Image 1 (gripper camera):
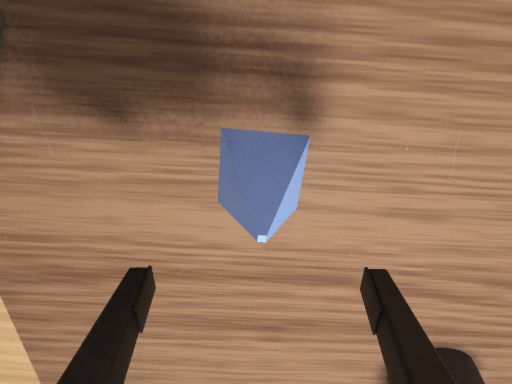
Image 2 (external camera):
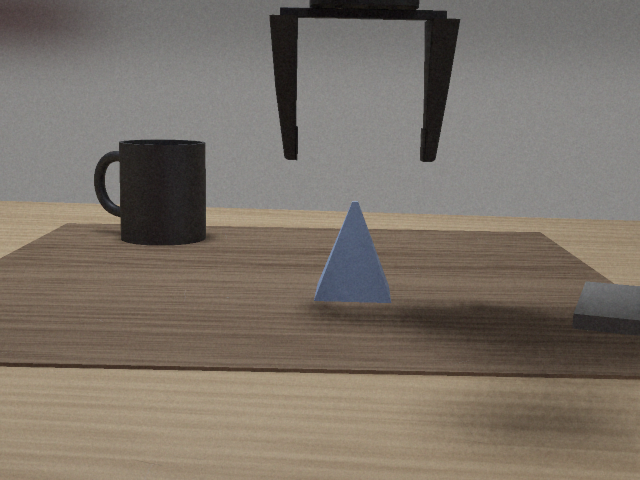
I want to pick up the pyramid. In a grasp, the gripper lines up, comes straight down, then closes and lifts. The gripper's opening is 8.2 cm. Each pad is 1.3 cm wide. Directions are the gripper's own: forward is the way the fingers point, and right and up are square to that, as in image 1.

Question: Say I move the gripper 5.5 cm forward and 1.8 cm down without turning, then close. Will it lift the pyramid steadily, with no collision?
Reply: Yes

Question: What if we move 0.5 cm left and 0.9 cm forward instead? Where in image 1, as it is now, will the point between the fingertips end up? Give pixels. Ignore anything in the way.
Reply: (245, 260)

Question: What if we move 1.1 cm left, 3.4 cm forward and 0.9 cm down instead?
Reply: (234, 238)

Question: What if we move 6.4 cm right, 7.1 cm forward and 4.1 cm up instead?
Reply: (390, 112)
